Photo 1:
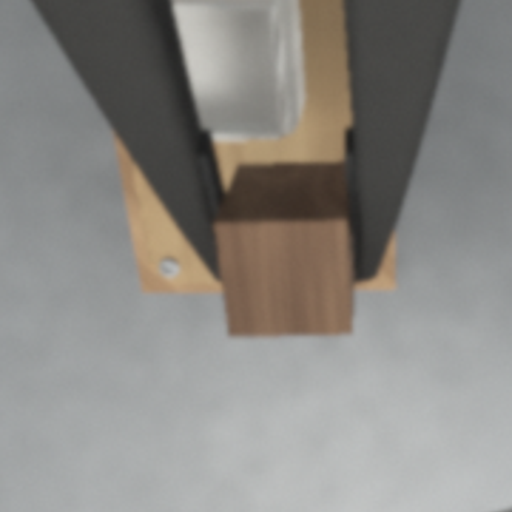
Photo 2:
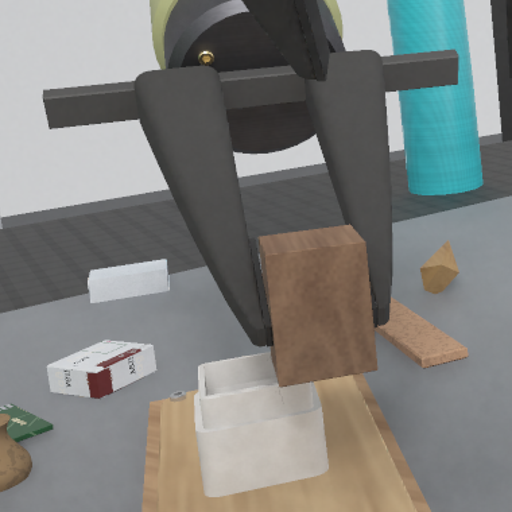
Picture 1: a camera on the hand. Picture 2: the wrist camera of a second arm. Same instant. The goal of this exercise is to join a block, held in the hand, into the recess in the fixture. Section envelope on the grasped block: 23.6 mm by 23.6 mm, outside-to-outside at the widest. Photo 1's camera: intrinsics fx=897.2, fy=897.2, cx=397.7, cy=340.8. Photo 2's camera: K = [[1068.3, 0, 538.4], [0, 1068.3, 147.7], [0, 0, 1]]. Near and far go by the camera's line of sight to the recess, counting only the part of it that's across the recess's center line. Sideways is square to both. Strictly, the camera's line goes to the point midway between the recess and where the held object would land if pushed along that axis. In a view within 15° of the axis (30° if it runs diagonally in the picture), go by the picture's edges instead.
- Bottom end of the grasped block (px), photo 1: (298, 215)
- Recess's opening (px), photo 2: (252, 371)
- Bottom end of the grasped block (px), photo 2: (323, 364)
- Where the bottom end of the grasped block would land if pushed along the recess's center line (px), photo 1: (301, 200)
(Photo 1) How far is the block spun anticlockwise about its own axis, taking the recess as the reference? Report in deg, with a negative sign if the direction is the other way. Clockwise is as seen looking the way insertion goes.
0.0
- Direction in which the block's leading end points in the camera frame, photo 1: [-0.02, -0.50, 0.87]
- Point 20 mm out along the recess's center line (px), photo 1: (194, 102)
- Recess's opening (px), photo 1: (212, 74)
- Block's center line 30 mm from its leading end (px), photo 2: (311, 248)
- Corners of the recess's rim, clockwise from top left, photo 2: (203, 364), (294, 348), (304, 377), (205, 396)
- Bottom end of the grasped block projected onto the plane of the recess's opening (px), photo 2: (326, 395)
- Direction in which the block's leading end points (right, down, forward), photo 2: [0.07, 0.99, 0.13]
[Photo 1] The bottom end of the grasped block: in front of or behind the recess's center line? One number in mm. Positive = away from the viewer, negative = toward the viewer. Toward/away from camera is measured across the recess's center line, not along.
18
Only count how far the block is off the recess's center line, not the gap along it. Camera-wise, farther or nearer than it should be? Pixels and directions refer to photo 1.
Farther
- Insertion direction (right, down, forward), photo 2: [0.08, 0.98, 0.16]
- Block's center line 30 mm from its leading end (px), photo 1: (286, 275)
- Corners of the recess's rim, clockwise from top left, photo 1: (141, 11), (268, 9), (278, 132), (161, 134)
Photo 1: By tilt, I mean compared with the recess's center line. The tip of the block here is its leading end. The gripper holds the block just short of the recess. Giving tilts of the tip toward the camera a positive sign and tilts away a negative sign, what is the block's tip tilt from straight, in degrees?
-1.6°
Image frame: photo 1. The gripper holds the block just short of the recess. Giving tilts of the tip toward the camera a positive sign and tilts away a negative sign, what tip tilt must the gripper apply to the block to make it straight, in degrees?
+1.6°
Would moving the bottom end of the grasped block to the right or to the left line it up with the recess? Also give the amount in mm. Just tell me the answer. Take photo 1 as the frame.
Left, 27 mm
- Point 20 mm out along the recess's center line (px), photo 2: (243, 300)
